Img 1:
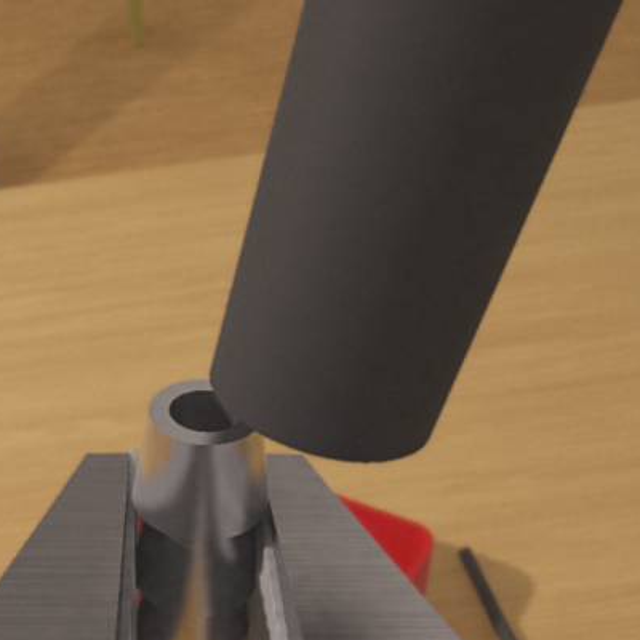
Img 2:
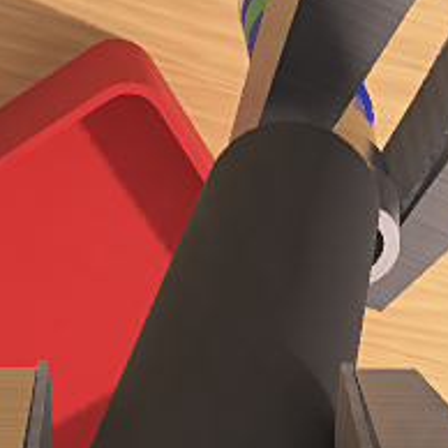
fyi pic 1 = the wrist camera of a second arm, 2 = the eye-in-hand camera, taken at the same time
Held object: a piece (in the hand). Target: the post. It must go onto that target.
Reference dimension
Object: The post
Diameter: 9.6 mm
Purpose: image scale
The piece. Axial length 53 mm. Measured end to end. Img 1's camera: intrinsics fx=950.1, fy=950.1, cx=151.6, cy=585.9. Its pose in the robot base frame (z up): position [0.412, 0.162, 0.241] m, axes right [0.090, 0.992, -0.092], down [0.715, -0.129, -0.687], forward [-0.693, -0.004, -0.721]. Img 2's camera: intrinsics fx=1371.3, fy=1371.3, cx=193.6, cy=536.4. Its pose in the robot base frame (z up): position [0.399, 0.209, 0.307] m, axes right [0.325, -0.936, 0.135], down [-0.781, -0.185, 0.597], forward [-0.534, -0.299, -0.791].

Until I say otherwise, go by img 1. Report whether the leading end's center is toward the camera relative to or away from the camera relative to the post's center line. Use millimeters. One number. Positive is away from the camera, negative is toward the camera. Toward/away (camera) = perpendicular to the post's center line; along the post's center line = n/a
-0.5
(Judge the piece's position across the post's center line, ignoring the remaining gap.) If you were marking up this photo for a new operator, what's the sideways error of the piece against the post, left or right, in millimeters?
Right, 7.1 mm
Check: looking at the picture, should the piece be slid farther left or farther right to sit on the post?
Farther left
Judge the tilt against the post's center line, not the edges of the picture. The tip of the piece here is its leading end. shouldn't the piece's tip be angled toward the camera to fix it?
no
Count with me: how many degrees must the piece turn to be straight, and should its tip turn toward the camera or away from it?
6 degrees, away from the camera.
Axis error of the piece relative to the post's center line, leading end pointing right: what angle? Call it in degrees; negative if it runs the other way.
-9
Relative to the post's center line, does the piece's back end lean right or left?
Right
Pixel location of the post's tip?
[205, 410]
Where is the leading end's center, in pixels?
[319, 401]
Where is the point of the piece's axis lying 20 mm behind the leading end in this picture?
[441, 46]
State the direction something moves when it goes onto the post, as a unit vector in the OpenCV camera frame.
[-0.01, 0.71, 0.71]
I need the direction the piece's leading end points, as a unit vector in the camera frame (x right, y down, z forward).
[-0.19, 0.75, 0.63]
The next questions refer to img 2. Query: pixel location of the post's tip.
[355, 246]
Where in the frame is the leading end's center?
[291, 207]
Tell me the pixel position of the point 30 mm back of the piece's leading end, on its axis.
[237, 392]
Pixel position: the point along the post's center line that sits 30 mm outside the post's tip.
[411, 436]
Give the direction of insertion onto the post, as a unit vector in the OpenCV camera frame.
[-0.03, -0.59, 0.81]
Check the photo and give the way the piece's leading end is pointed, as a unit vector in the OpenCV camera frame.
[0.17, -0.58, 0.80]
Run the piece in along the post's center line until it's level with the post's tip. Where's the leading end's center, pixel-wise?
[289, 198]
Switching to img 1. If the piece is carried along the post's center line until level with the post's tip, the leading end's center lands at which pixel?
[315, 425]
